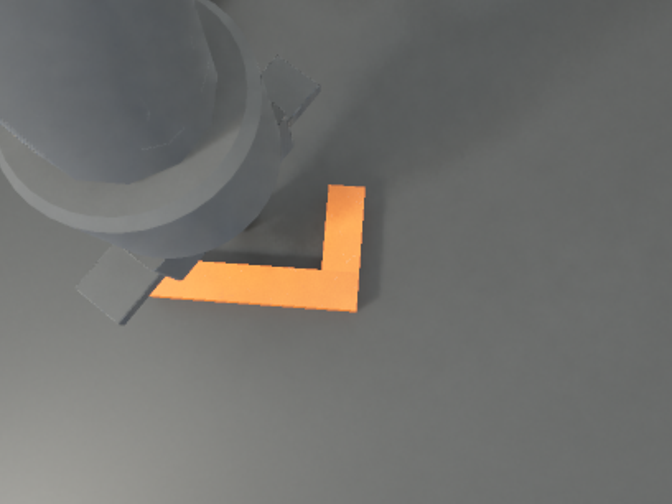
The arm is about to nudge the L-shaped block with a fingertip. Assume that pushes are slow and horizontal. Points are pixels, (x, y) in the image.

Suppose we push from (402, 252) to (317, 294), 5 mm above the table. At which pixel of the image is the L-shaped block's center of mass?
(281, 268)

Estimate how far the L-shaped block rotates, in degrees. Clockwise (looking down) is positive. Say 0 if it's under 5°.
17
